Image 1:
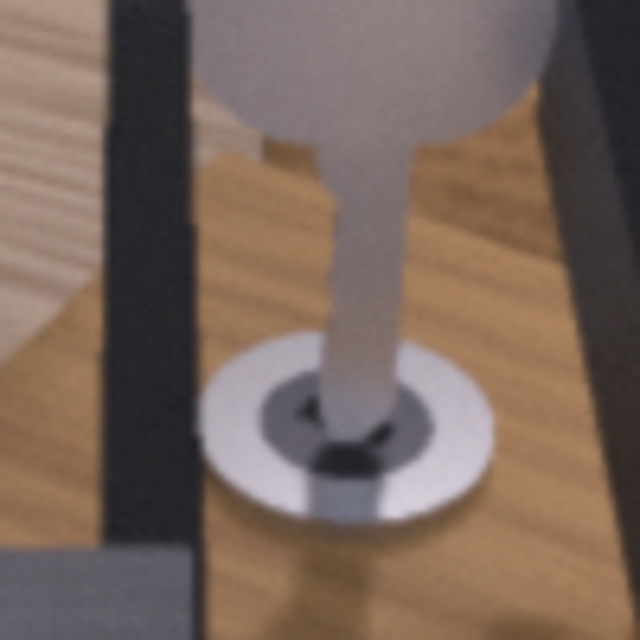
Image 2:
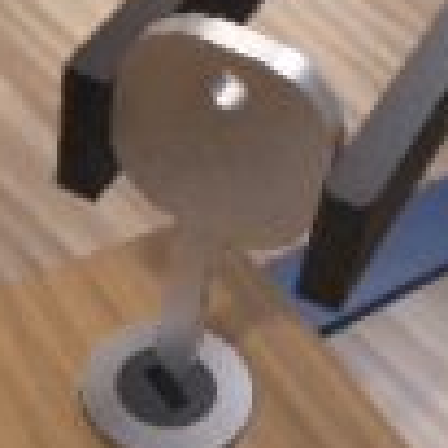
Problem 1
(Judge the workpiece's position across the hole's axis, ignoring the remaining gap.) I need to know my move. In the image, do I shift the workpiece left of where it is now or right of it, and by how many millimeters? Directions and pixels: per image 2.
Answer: Left of it, 1.1 mm
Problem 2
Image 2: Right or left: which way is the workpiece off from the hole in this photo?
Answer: It's off to the right.
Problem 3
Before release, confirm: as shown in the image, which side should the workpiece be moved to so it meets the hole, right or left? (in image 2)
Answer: Left
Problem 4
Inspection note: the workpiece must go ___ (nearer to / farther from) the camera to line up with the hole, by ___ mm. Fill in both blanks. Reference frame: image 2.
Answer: Nearer to, 2.2 mm
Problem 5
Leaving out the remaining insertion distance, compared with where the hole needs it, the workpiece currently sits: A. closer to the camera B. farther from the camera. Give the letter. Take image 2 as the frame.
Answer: B
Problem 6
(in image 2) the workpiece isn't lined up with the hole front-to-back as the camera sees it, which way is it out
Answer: back, away from the camera
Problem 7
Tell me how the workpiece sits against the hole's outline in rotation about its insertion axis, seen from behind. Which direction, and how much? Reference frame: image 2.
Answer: Counterclockwise, 31 degrees
